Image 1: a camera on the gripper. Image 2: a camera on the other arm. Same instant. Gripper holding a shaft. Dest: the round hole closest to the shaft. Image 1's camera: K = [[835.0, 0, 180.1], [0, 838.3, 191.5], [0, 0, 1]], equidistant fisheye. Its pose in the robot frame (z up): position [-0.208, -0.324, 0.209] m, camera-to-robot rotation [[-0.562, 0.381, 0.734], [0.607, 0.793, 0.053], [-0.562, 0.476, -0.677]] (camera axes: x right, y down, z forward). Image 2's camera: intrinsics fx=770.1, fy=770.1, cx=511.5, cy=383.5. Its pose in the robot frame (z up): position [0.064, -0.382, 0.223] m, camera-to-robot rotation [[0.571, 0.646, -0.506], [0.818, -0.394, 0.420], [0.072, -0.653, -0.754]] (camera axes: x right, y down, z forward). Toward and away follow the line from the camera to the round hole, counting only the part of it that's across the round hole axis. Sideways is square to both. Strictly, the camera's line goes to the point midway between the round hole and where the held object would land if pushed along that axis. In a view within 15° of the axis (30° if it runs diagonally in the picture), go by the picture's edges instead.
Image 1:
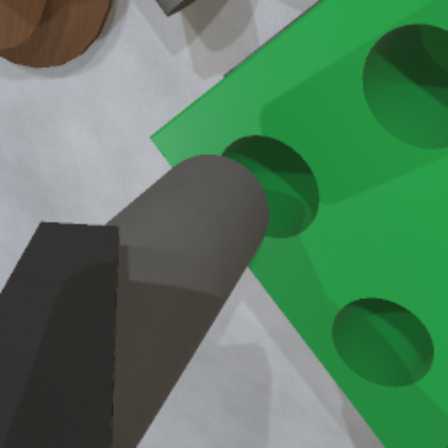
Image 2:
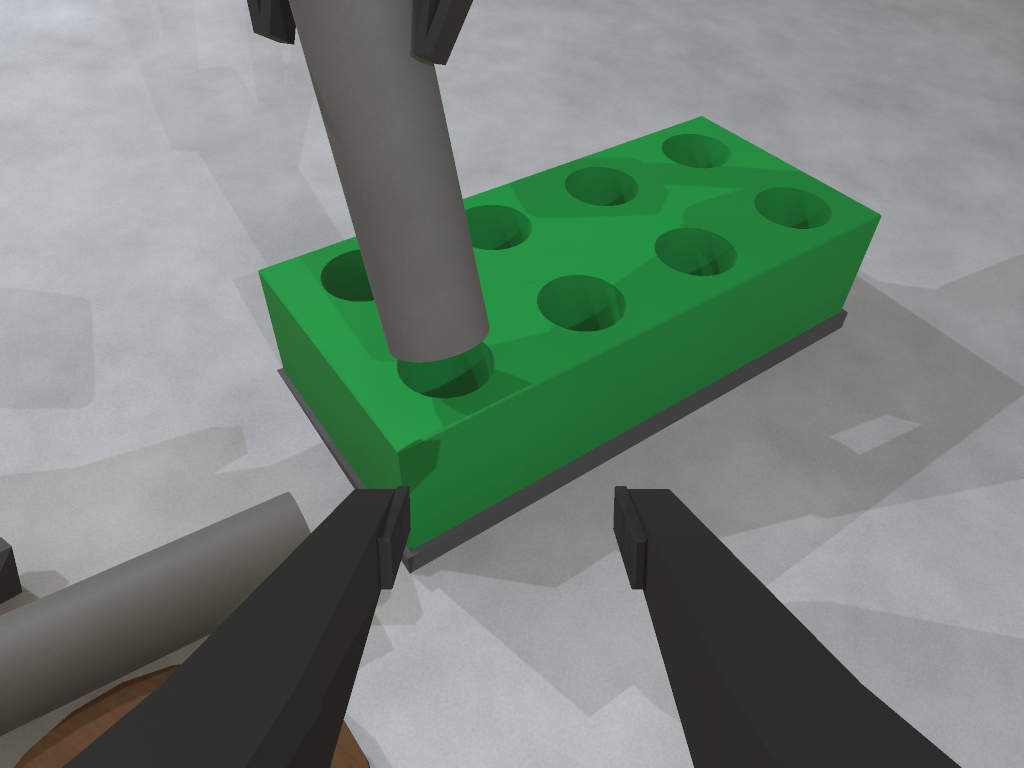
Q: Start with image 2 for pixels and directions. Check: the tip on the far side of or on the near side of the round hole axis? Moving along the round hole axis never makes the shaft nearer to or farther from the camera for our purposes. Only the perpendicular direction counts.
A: near side
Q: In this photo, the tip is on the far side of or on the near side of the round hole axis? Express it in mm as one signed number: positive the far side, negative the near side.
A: -6.7
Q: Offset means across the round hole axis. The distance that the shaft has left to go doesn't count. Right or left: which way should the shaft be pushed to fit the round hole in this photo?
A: It should be pushed to the right.
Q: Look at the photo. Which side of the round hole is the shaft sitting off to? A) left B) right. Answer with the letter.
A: A
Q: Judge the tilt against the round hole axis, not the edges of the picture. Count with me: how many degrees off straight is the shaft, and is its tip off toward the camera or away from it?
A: 17 degrees, toward the camera.
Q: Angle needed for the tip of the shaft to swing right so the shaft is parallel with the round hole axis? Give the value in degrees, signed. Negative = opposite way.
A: -10
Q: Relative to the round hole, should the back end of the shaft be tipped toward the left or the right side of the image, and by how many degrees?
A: Toward the right side, 10 degrees
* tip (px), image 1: (211, 211)
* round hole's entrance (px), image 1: (266, 188)
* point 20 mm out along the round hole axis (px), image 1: (229, 225)
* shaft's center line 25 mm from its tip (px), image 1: (182, 246)
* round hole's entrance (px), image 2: (445, 363)
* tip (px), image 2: (439, 337)
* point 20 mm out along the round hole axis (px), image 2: (443, 310)
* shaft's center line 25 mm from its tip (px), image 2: (417, 251)
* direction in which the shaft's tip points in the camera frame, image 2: [0.17, 0.86, 0.48]
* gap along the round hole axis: 16.3 mm
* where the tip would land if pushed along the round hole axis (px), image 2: (441, 379)
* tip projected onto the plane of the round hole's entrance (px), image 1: (242, 182)
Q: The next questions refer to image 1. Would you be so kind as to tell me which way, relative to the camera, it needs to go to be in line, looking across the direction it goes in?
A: Toward the camera
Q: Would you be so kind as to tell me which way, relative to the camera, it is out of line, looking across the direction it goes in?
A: Away from the camera
